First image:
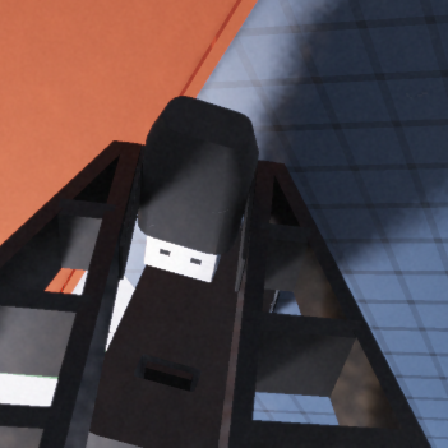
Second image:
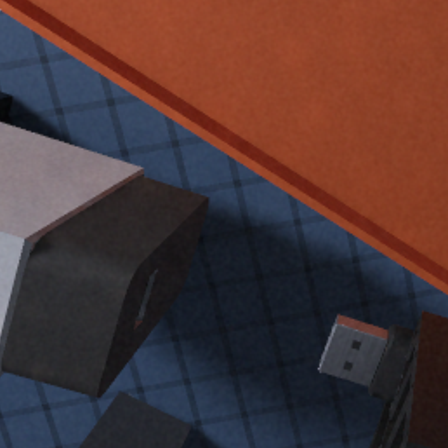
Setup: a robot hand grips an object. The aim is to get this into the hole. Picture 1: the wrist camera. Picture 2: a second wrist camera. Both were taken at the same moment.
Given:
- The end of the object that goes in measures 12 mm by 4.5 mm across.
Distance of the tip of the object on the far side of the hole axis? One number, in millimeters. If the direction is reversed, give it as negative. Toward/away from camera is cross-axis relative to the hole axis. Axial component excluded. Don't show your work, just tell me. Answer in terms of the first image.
2.9
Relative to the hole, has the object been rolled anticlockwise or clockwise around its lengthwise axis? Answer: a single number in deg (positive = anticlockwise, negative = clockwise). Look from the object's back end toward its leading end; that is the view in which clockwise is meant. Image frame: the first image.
1
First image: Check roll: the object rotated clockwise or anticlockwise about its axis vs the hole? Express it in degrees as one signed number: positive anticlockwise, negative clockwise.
1
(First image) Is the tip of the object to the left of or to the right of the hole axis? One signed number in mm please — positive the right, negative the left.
-0.6
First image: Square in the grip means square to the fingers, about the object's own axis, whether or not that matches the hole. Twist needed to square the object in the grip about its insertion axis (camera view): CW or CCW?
CCW
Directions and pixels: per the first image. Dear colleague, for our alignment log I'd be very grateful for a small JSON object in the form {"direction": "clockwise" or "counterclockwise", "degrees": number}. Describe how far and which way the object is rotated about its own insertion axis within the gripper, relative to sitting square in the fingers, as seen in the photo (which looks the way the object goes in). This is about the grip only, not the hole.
{"direction": "clockwise", "degrees": 11}
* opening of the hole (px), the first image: (168, 372)
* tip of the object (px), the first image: (181, 262)
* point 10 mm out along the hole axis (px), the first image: (171, 351)
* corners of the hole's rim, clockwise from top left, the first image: (142, 353), (202, 370), (193, 392), (132, 375)
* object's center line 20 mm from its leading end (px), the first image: (193, 199)
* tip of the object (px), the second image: (328, 342)
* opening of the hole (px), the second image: (145, 300)
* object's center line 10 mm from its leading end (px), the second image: (371, 356)
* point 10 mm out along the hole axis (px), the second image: (192, 314)
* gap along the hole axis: 39.1 mm
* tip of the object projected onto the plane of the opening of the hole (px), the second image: (151, 289)
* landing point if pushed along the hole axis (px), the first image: (167, 359)
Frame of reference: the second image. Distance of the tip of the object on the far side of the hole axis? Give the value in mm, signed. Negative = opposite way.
1.8
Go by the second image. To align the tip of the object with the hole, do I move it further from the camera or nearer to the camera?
nearer
